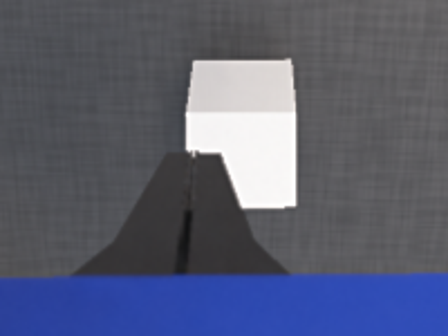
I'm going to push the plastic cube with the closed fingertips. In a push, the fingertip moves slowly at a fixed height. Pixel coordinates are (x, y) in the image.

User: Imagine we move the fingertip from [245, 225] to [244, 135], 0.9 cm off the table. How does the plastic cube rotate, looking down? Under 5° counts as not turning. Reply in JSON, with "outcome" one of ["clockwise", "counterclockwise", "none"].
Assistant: {"outcome": "none"}
